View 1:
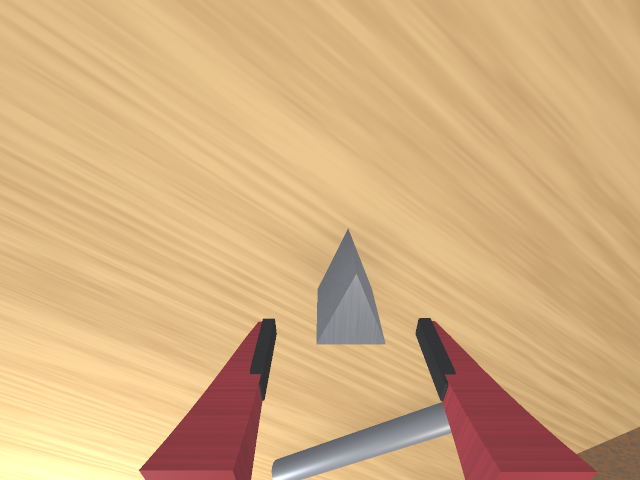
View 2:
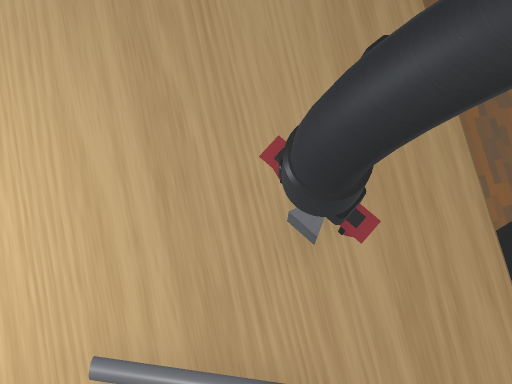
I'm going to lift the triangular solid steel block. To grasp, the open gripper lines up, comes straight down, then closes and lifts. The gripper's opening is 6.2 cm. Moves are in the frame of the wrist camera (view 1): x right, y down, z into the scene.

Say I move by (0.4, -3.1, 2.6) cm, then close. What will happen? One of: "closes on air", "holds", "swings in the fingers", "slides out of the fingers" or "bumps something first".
holds

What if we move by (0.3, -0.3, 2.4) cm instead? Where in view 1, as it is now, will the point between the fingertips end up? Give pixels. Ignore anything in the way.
(346, 306)

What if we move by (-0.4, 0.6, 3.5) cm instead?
(334, 317)

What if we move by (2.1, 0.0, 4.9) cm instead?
(372, 301)
